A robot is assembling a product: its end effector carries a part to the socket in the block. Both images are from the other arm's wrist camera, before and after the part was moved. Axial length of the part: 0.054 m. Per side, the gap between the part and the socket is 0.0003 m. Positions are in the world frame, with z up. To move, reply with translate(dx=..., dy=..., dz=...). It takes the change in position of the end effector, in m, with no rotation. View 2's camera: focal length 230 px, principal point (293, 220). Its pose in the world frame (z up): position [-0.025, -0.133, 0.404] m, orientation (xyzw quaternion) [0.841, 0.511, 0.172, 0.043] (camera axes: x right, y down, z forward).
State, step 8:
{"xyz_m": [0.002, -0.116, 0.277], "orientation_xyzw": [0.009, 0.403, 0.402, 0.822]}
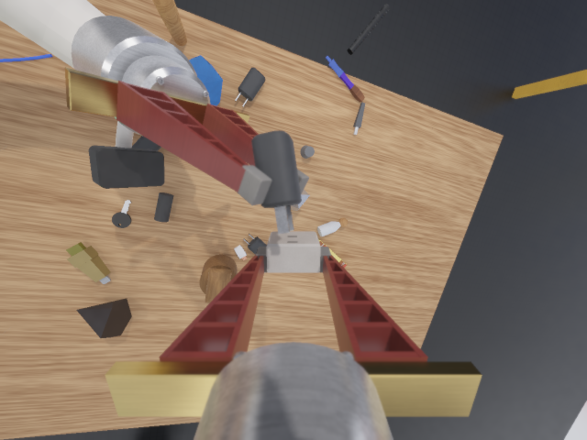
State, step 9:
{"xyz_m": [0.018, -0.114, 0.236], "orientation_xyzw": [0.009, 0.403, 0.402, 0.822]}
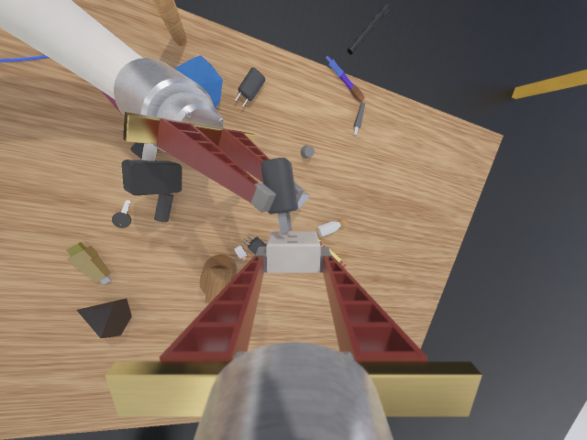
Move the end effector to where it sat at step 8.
translate(dx=-0.016, dy=-0.002, dz=0.041)
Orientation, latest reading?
[0.009, 0.403, 0.402, 0.822]
